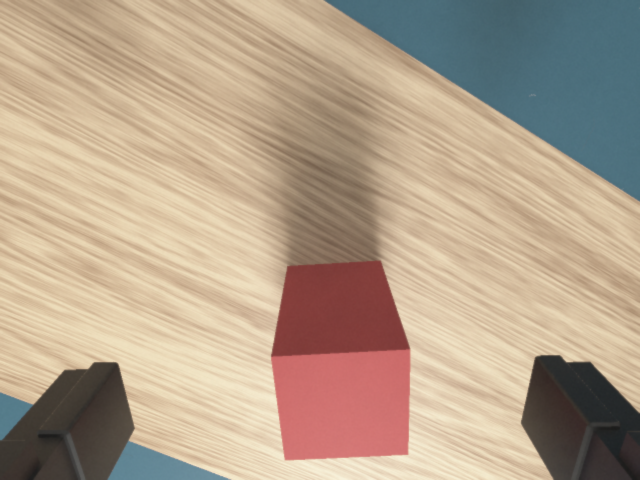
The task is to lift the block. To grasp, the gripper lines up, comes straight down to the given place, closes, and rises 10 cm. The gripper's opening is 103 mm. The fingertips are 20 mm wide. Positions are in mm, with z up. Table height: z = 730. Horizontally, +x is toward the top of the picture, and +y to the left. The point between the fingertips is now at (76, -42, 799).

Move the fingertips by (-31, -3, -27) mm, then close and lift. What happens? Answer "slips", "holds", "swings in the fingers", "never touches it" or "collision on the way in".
holds

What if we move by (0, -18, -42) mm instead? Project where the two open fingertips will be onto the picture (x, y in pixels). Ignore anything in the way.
(230, 309) and (519, 305)

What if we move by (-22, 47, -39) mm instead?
(57, 366) and (335, 362)

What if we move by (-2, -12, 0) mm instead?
(175, 402) and (572, 396)

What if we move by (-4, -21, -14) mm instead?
(221, 372) and (571, 367)

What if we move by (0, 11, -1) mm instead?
(88, 394) and (483, 388)
